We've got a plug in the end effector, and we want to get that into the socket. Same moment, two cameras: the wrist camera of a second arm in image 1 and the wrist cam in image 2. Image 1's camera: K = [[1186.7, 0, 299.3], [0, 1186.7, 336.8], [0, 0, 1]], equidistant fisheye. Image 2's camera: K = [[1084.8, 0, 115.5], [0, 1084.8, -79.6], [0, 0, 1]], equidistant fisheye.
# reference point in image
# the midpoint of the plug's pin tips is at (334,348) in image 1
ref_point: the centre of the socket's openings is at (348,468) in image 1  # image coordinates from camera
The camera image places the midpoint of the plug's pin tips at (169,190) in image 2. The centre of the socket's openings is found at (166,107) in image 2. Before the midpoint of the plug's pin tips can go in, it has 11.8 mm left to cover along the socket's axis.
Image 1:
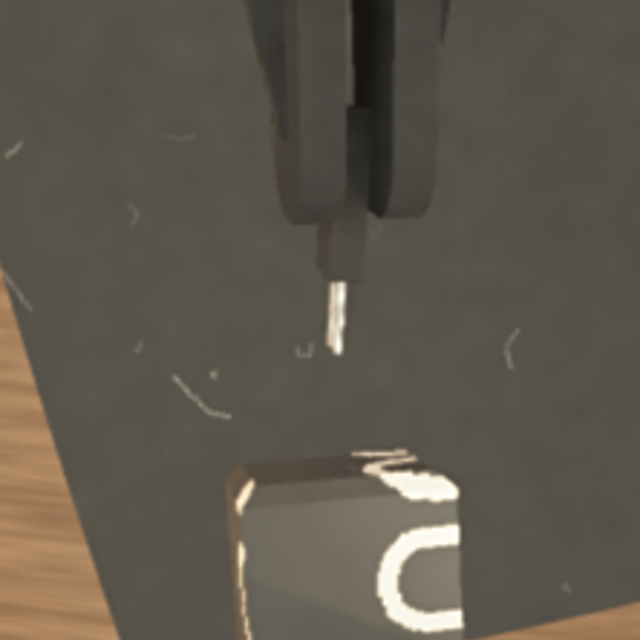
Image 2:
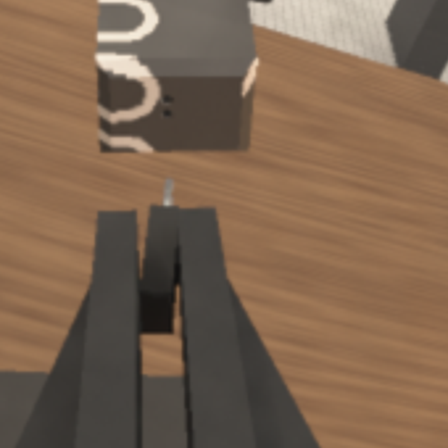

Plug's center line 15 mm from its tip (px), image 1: (343,203)
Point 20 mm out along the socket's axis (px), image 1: (335,268)
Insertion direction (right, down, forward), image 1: [0.06, 1.00, 0.06]
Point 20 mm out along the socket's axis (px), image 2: (171,218)
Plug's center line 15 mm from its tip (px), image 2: (161,261)
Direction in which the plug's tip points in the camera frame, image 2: [0.10, -0.33, 0.94]
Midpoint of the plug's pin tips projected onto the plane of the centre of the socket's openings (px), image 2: (166,127)
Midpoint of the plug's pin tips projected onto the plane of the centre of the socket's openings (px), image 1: (341,462)
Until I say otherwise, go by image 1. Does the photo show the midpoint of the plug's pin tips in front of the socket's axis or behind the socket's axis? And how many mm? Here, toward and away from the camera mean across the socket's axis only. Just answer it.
4 mm behind
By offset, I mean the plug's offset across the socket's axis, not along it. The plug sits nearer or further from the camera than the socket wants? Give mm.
Further, 4 mm.
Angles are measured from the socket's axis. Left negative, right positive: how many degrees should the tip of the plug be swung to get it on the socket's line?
7°
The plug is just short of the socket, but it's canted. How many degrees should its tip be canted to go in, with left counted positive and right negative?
-7°
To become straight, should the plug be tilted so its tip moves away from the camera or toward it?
It should be tilted so its tip moves toward the camera.
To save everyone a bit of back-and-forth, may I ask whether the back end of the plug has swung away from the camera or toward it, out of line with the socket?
Toward
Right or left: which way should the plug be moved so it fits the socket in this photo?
right
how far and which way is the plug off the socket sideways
1 mm left
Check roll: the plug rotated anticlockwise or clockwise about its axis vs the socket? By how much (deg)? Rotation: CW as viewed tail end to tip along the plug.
Hard to tell from this view: somewhere between 15 deg clockwise and 16 deg anticlockwise. A closer look or another angle would help.
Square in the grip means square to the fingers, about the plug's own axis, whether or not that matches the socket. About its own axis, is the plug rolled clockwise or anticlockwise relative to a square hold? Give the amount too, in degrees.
Hard to tell from this view: somewhere between 13 deg clockwise and 18 deg anticlockwise. I'd look again from closer, or from another side.
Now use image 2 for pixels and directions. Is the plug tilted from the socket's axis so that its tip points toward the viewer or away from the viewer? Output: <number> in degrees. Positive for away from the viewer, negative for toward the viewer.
12
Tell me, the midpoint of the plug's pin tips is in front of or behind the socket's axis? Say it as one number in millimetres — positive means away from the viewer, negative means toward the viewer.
4
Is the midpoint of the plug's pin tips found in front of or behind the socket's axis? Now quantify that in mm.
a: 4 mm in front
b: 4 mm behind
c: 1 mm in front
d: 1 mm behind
b
